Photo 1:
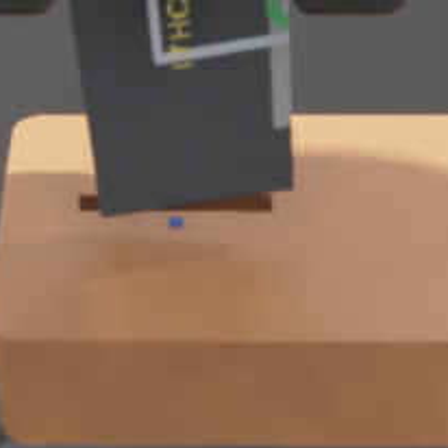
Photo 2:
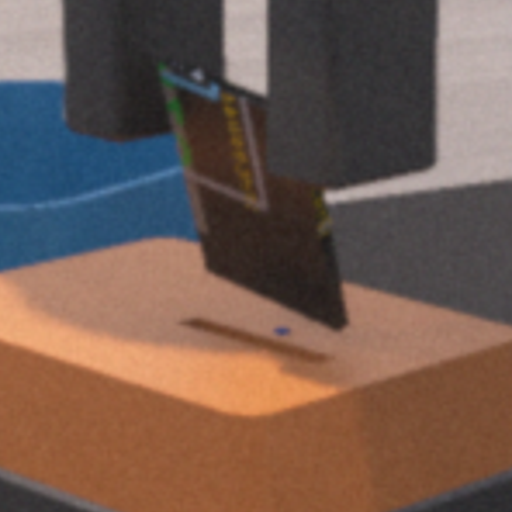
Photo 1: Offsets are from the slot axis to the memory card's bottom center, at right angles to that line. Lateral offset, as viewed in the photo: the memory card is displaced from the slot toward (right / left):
Right

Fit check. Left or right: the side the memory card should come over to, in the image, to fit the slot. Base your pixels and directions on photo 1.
Left

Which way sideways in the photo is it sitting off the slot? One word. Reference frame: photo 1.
right

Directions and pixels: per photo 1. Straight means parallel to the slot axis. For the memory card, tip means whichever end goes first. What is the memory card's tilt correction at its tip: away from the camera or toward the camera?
The tip needs 20.7° away from the camera.

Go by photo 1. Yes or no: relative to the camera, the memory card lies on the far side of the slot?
No

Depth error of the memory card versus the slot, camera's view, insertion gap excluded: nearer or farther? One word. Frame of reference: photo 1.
nearer

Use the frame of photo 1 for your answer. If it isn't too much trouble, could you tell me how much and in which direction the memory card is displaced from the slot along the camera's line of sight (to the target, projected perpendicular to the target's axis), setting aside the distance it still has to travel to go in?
5.8 mm toward the camera

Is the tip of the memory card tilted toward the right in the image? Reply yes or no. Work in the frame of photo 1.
yes

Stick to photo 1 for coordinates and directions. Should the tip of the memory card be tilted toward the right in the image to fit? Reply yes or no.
no

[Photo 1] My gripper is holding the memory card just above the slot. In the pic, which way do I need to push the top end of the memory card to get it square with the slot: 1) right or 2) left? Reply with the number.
1
